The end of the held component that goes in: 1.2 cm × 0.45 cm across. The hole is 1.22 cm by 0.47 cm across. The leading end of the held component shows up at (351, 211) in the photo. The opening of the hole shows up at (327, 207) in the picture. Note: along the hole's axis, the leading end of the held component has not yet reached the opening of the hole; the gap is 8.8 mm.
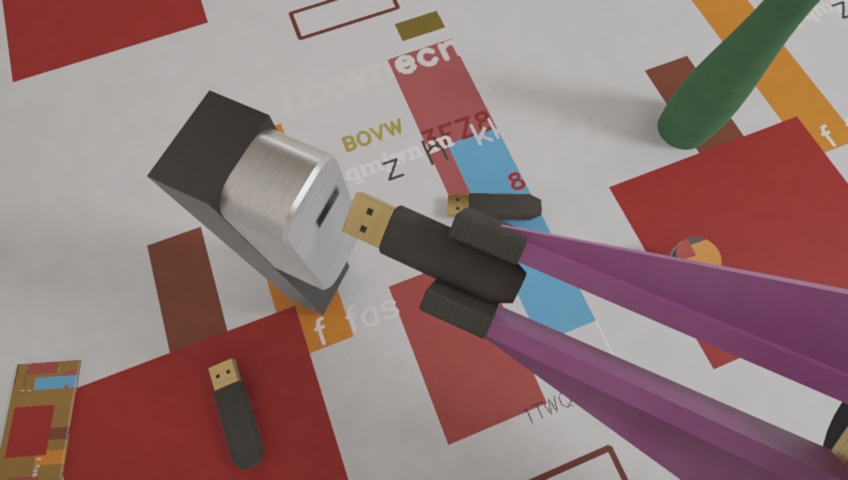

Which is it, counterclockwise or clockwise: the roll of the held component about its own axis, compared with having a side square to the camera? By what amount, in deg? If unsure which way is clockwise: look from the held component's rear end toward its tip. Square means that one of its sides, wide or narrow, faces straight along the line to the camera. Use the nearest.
Counterclockwise, 15°
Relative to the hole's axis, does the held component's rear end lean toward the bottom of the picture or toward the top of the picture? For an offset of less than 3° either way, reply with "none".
none
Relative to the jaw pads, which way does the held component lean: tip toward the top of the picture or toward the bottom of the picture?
Up
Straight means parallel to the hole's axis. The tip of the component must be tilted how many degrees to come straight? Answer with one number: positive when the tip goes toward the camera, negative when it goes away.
-2°
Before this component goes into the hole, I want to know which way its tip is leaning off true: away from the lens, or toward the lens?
Toward the lens
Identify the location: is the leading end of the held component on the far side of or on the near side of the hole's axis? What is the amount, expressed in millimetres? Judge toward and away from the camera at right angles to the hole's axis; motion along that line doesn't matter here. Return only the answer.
Near side, 5 mm
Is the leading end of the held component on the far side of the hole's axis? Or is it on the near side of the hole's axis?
Near side
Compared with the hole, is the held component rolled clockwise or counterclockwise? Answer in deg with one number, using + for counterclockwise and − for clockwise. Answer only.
33
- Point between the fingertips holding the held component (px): (443, 256)
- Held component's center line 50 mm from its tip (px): (515, 286)
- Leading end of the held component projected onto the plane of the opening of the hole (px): (323, 199)
